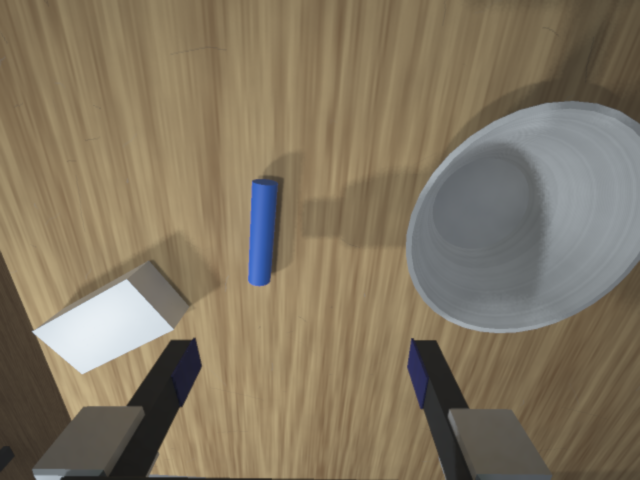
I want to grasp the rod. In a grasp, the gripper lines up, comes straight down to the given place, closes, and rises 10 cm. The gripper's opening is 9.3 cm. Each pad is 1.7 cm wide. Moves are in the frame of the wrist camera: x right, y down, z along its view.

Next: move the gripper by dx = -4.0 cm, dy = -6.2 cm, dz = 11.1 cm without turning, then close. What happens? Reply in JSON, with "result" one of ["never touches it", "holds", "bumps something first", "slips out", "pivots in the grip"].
{"result": "holds"}

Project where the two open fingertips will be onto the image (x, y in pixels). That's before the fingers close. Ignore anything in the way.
[205, 225] and [318, 224]

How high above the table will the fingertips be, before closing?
0.7 cm
